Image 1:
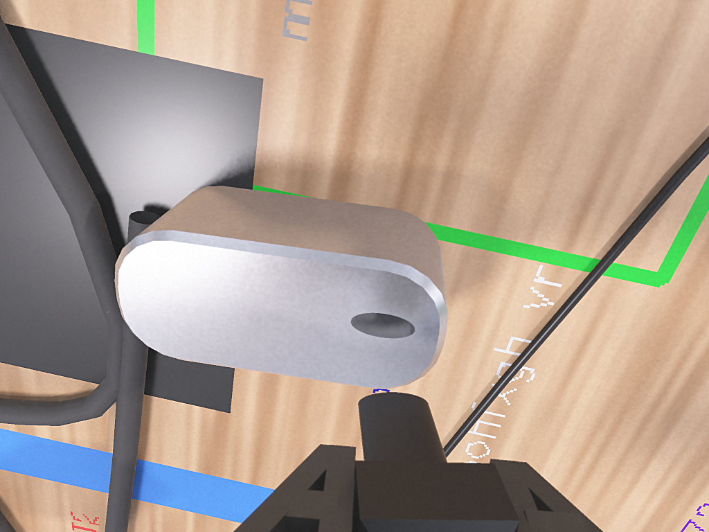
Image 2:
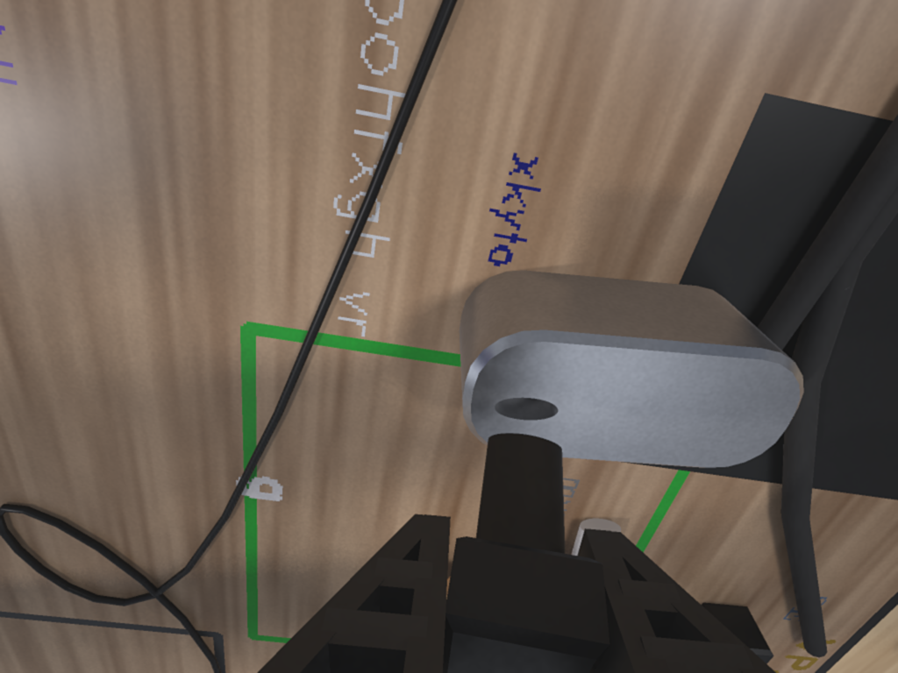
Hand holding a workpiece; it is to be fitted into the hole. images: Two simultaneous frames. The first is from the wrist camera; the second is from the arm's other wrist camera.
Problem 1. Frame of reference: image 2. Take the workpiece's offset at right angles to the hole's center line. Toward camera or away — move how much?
5.0 mm away from the camera.

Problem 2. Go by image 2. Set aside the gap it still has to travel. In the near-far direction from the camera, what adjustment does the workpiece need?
Move it farther from the camera.

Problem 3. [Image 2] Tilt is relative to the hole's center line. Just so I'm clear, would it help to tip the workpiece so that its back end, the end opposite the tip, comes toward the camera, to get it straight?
Yes

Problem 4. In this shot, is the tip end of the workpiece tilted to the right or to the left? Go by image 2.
It's tilted to the right.

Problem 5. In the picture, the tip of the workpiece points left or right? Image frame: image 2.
right

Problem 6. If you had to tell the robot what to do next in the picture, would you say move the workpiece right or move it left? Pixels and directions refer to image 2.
I'd say move it right.

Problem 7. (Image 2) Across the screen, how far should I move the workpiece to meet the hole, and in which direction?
1.3 mm to the right

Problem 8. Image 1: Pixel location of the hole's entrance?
(382, 325)

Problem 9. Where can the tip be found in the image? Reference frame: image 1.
(393, 403)

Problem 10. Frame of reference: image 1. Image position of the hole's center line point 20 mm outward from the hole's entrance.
(374, 410)

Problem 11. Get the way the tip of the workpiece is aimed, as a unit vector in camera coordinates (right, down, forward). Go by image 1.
[-0.06, -0.34, 0.94]

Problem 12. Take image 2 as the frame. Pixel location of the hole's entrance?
(526, 409)

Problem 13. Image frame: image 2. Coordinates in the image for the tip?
(525, 442)

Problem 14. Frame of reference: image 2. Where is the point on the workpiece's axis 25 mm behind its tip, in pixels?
(516, 631)

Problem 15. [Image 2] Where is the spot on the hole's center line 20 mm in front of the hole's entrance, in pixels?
(547, 503)

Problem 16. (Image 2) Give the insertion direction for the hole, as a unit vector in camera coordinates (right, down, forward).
[-0.01, -0.50, 0.86]

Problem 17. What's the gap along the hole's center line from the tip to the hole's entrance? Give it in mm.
13.3 mm

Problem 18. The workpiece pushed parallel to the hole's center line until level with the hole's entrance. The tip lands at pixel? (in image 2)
(513, 386)

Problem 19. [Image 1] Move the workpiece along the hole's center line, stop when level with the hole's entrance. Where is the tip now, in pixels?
(396, 349)

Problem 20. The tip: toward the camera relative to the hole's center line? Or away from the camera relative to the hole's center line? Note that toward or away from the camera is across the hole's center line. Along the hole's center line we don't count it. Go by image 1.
away

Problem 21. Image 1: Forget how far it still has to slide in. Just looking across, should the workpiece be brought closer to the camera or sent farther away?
closer

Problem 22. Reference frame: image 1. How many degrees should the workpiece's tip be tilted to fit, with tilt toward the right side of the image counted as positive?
9°

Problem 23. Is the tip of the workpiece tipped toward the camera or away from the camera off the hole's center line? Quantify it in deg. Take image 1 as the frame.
away, 7°
